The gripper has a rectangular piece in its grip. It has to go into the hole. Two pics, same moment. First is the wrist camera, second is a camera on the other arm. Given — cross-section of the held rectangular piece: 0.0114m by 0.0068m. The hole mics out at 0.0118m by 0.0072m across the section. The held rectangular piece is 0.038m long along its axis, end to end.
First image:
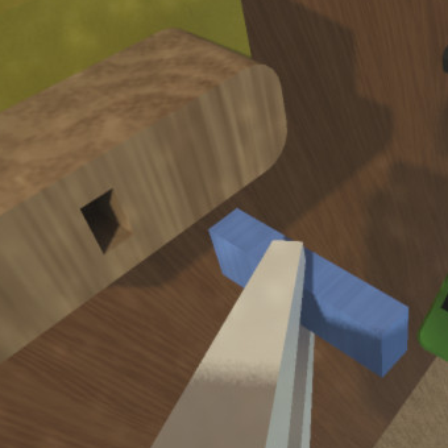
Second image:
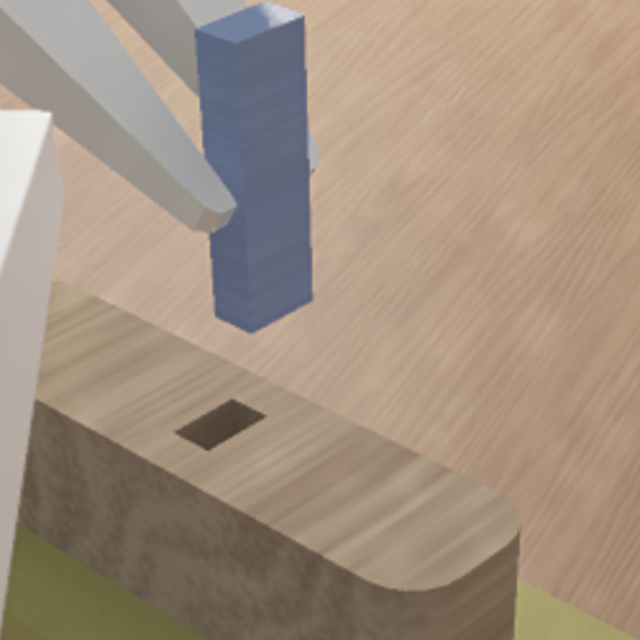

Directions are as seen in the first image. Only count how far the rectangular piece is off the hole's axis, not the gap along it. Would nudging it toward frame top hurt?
Yes
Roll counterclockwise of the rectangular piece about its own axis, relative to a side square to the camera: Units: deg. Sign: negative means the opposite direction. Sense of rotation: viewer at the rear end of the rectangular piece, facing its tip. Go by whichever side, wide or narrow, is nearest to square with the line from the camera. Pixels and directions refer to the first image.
-30
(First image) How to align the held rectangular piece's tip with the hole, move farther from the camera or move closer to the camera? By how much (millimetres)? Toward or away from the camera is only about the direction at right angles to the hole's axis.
Closer, 5 mm
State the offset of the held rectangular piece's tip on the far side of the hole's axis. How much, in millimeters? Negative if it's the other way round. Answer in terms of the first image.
5
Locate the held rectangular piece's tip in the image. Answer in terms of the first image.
(229, 242)
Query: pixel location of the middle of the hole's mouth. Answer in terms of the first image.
(108, 222)
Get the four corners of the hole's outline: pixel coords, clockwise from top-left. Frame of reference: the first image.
(79, 208), (113, 187), (134, 234), (104, 255)
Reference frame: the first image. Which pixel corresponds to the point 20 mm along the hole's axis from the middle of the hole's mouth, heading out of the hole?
(178, 269)
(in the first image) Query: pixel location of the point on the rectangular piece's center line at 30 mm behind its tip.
(357, 320)
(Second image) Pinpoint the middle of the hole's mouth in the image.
(220, 424)
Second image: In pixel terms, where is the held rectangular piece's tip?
(264, 309)
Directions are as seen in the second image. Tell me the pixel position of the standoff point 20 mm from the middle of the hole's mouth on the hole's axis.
(211, 297)
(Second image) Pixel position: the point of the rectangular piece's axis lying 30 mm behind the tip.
(253, 85)
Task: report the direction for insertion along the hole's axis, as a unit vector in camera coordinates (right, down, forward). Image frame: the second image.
[0.03, 0.76, 0.65]
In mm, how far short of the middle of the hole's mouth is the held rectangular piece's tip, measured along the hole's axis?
22 mm
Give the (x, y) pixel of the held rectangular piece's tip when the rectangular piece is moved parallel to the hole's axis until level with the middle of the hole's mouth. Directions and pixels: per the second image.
(271, 451)
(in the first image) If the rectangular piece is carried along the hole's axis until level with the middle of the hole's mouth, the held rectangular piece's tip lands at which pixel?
(152, 194)
